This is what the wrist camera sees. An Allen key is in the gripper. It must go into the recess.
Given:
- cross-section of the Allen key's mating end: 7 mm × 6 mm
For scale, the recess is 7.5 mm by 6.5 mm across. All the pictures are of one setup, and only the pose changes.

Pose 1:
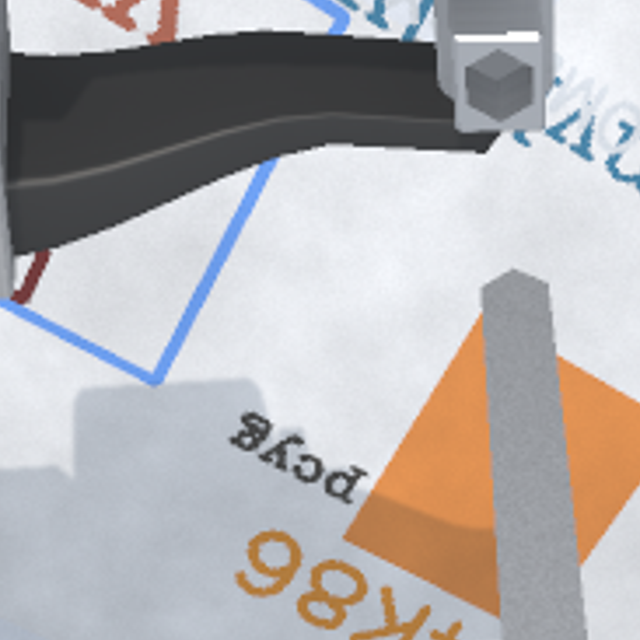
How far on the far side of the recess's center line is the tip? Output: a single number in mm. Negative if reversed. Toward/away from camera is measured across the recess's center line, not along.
6.4

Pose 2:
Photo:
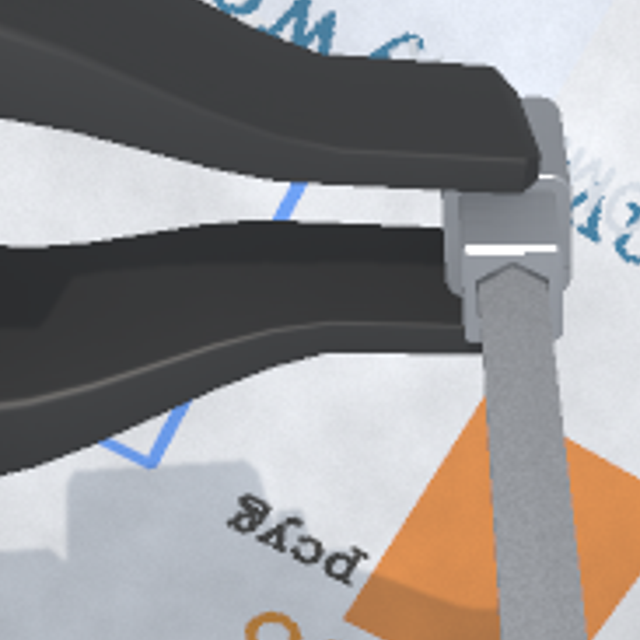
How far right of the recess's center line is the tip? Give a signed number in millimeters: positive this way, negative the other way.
0.0
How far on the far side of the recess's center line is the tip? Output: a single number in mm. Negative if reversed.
0.0

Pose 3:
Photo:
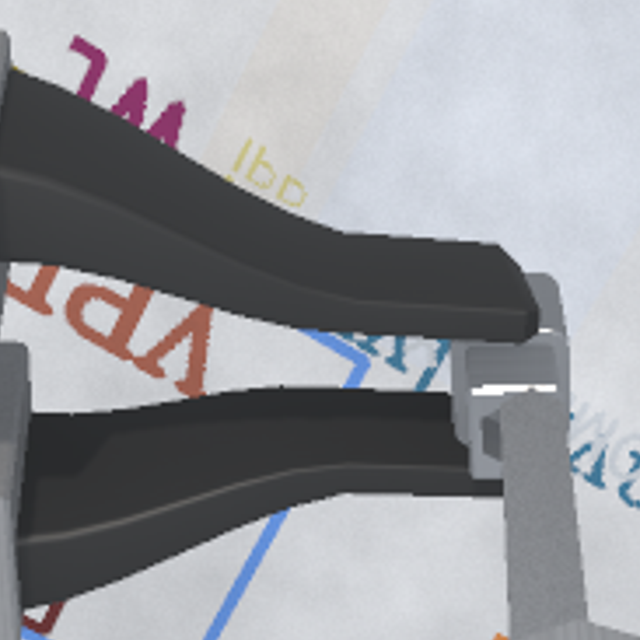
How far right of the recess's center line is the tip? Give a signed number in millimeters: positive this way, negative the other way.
1.8
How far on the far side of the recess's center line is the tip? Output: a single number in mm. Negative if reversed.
-2.8

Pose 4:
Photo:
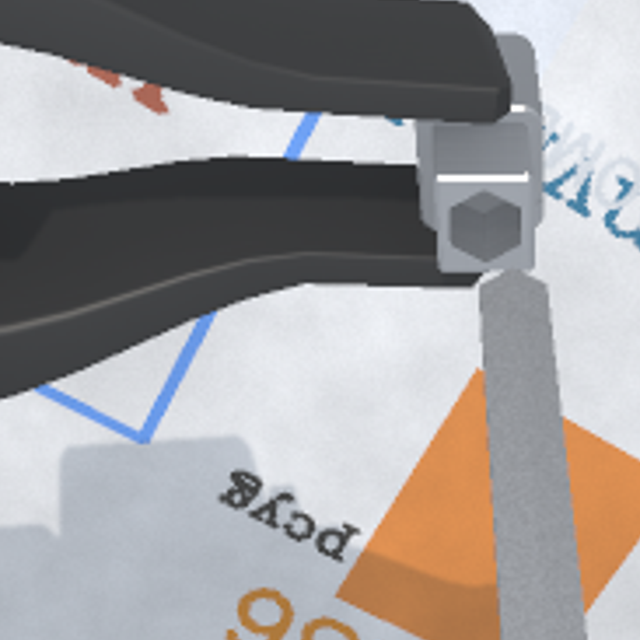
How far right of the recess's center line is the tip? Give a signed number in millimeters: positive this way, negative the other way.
2.0
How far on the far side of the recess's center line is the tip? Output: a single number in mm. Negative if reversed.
3.1

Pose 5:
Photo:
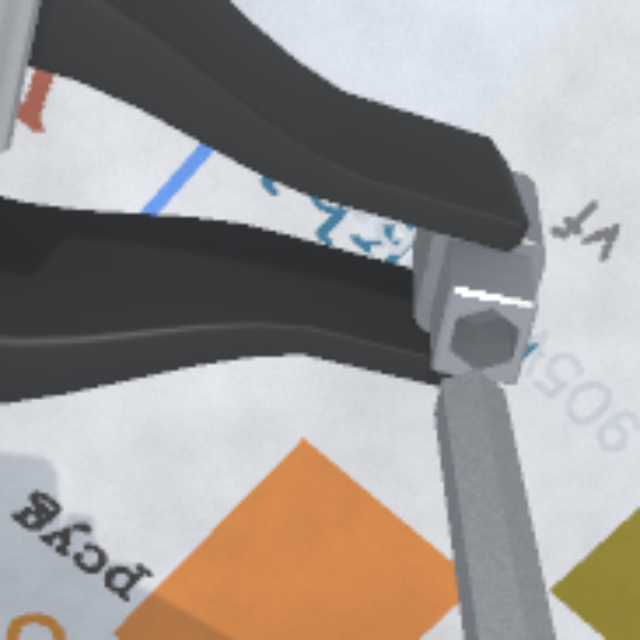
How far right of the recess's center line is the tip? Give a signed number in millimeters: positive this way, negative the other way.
-1.9
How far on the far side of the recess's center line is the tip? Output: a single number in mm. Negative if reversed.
-2.1

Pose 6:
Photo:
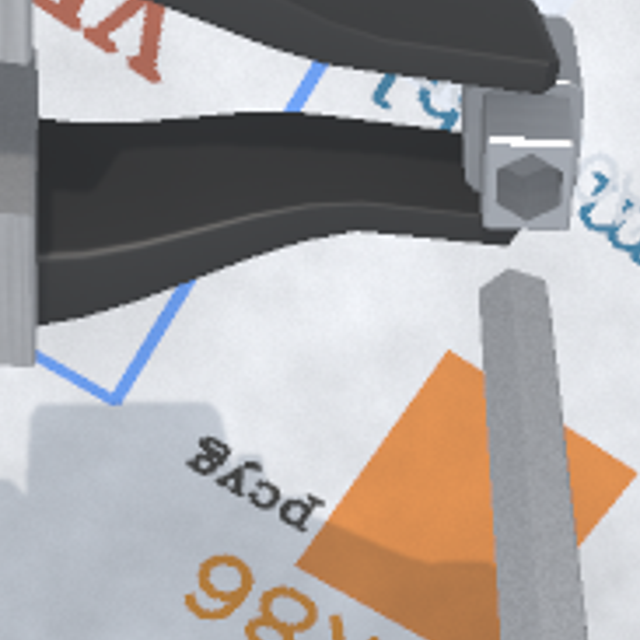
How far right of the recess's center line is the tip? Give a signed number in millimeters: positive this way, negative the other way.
-2.4
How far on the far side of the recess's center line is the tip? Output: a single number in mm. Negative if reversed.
-2.3

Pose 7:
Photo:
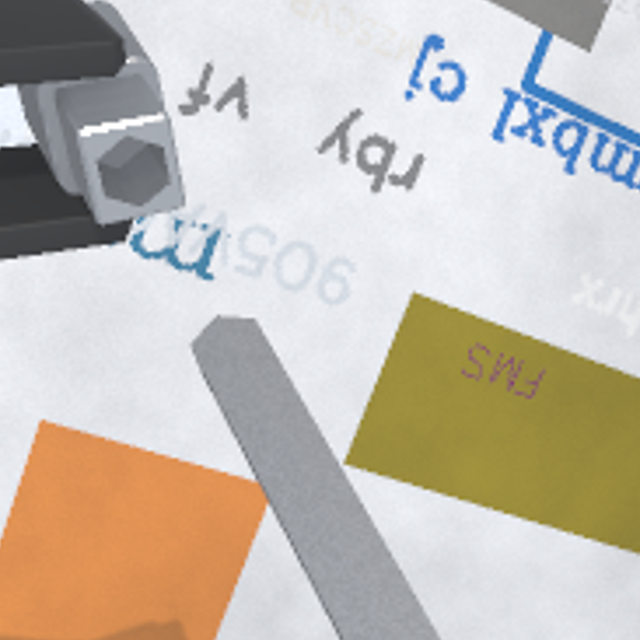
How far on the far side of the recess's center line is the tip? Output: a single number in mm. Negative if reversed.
1.8
